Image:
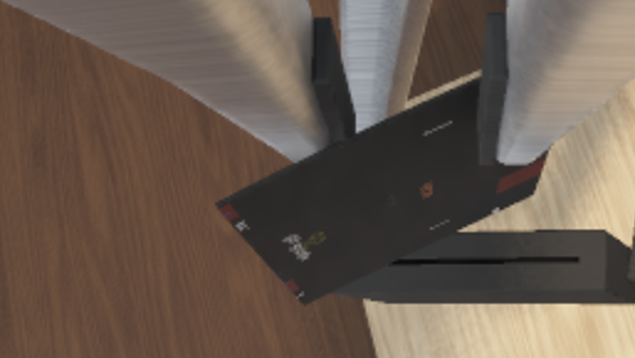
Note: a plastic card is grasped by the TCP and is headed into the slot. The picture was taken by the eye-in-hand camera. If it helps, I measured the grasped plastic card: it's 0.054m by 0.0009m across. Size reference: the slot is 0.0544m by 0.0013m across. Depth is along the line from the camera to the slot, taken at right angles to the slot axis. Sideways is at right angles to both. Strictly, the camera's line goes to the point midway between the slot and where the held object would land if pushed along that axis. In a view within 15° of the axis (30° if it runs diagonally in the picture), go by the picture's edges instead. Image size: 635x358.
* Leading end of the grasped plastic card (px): (418, 247)
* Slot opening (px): (457, 261)
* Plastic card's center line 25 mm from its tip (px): (415, 220)
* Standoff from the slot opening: 9.7 mm
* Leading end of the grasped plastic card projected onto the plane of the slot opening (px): (435, 253)
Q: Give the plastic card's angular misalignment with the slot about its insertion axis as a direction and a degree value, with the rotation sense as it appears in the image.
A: anticlockwise 29 deg
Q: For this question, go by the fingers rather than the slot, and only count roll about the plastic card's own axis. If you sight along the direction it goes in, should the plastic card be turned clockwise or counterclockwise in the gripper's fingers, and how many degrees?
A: Clockwise, 25 degrees
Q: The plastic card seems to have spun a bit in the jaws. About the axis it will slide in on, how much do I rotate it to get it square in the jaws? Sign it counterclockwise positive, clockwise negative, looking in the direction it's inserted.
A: -25°
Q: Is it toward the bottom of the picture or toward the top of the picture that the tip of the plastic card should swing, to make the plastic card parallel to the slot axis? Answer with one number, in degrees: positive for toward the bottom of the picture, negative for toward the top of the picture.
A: -11
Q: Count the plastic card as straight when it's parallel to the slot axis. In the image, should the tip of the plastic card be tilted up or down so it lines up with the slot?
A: up
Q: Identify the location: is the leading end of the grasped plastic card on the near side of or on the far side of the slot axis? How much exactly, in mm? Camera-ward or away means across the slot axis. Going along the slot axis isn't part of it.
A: 5.5 mm to the far side
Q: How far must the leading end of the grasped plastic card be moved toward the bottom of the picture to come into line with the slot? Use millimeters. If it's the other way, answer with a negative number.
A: 0.2
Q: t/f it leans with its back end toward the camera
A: true
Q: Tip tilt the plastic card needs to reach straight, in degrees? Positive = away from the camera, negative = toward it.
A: -19°
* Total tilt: 21 degrees
